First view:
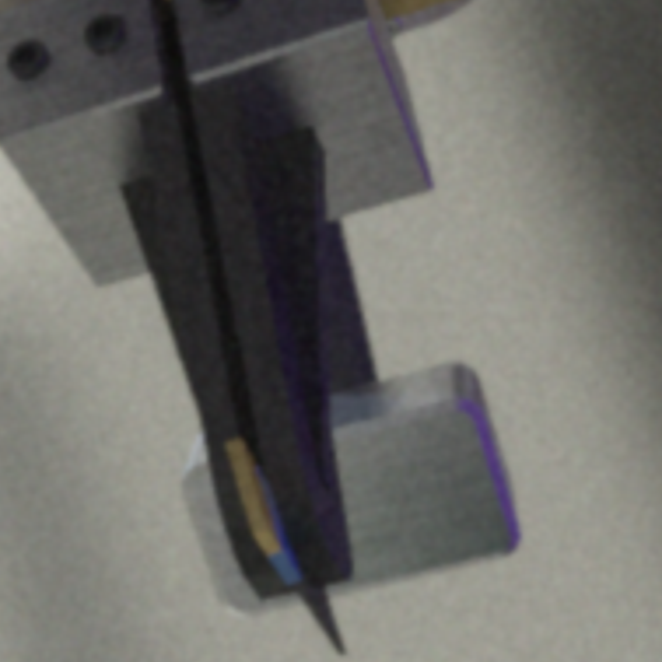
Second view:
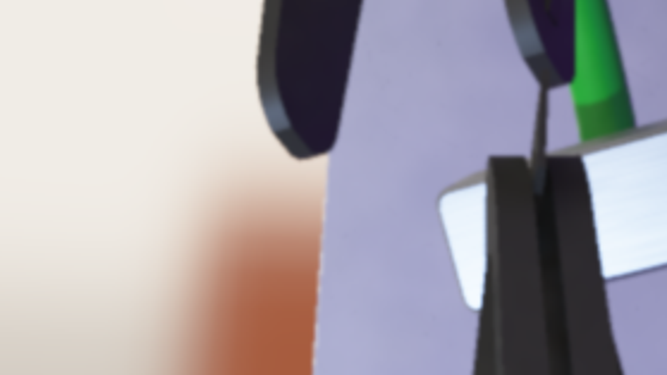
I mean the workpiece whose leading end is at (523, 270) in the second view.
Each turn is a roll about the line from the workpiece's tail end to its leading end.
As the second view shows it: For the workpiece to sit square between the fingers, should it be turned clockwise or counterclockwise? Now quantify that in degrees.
7° counterclockwise
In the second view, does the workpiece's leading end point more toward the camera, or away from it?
Away
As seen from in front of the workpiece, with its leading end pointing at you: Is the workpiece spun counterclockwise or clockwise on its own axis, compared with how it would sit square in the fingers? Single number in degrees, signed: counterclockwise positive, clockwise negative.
7
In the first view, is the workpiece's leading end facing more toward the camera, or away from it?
Toward
